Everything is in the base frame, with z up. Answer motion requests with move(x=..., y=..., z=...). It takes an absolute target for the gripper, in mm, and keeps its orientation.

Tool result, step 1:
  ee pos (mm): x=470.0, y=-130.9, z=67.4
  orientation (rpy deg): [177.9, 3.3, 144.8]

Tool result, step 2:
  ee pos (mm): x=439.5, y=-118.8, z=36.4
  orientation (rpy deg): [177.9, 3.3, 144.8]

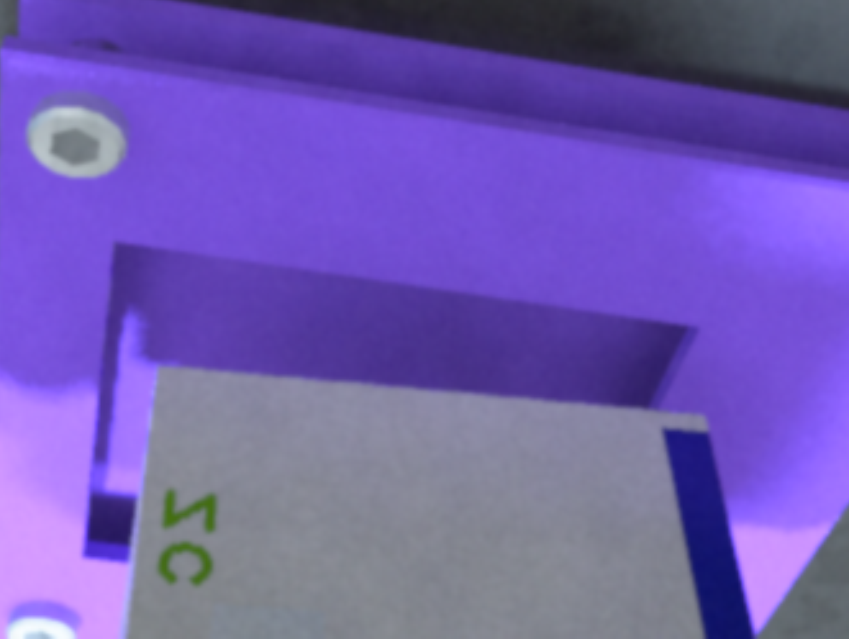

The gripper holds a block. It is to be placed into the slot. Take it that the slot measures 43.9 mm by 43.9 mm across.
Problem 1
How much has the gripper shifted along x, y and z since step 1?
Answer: x=-30.5, y=12.1, z=-31.0
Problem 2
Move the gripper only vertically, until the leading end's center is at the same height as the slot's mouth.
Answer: move(x=439.5, y=-118.8, z=28.9)
